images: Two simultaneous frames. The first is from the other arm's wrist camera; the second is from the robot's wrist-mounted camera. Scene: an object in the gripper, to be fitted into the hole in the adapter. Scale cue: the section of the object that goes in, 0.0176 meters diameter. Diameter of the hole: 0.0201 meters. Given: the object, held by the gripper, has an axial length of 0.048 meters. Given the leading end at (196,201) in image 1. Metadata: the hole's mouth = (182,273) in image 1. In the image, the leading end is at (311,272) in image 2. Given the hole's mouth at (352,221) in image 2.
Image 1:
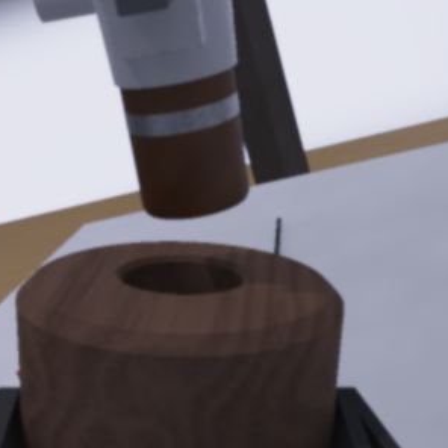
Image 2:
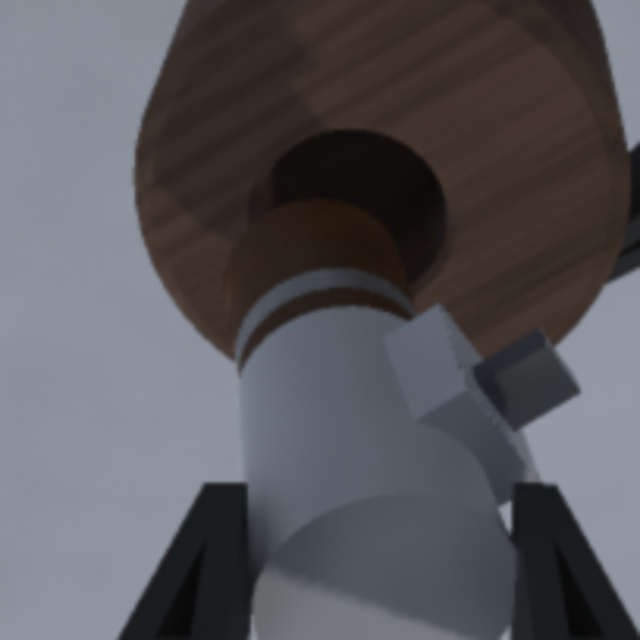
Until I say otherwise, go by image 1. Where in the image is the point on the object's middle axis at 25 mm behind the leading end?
(169,41)

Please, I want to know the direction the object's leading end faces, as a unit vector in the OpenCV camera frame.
[0.17, 0.88, 0.45]

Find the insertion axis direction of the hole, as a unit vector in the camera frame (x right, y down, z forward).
[-0.02, 0.93, 0.38]

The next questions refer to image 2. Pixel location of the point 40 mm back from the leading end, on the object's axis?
(373,536)

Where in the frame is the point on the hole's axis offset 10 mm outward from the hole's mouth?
(347,265)

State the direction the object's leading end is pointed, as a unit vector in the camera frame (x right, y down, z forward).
[-0.15, -0.58, 0.80]

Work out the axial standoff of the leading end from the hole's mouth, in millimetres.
11 mm

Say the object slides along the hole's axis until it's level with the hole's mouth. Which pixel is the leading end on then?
(318,223)

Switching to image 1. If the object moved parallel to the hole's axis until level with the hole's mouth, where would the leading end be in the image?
(194,268)

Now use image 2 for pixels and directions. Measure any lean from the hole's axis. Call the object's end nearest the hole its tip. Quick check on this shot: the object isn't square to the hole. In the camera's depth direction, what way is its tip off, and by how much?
Toward the camera, 4°

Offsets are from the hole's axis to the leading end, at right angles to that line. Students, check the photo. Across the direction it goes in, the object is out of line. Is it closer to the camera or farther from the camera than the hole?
Farther

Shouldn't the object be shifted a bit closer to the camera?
Yes

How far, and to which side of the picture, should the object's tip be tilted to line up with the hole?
11° to the right
